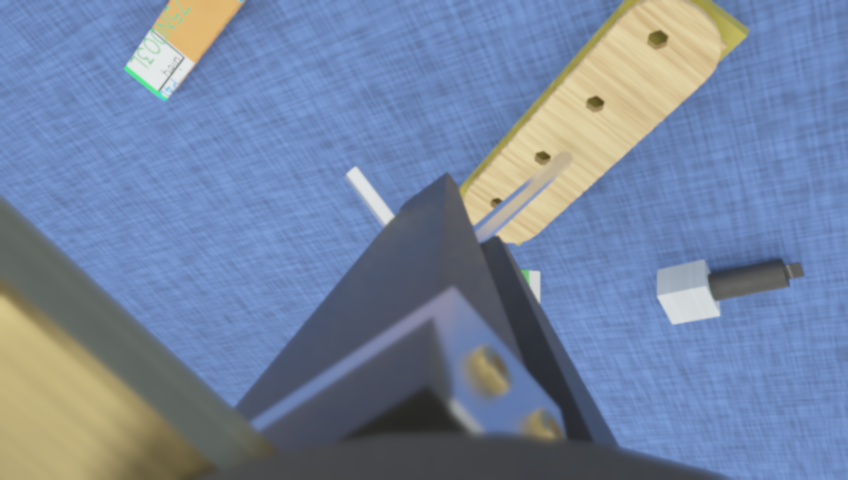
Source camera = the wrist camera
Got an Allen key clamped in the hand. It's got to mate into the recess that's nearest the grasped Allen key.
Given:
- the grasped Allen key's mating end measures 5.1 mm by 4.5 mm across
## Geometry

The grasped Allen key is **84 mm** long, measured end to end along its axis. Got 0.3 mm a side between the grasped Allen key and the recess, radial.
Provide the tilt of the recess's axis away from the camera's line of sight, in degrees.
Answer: 35°
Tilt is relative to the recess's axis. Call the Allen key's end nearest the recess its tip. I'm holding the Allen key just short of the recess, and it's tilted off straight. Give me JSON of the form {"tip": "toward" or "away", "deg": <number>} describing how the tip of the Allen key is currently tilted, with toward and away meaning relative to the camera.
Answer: {"tip": "away", "deg": 11}
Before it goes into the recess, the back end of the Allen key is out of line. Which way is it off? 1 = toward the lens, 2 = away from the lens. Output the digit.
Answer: 1
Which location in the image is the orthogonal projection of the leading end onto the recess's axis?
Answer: (540, 163)
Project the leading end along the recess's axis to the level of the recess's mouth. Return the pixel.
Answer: (567, 153)
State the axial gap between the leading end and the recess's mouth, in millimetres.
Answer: 3 mm
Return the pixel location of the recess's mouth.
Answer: (542, 158)
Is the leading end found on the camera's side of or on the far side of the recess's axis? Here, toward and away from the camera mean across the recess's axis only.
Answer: camera's side
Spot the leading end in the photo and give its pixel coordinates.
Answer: (565, 158)
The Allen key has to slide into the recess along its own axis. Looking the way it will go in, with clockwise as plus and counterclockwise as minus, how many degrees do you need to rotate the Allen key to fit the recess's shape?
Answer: -8°
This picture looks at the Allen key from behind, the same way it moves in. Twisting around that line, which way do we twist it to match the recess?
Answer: Counterclockwise.
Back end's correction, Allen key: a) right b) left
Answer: a
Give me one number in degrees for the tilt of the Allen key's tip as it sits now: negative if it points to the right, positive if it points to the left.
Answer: -15°
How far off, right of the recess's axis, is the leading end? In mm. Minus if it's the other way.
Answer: 7
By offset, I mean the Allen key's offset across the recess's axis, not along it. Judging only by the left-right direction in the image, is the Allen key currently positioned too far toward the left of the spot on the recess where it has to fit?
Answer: No
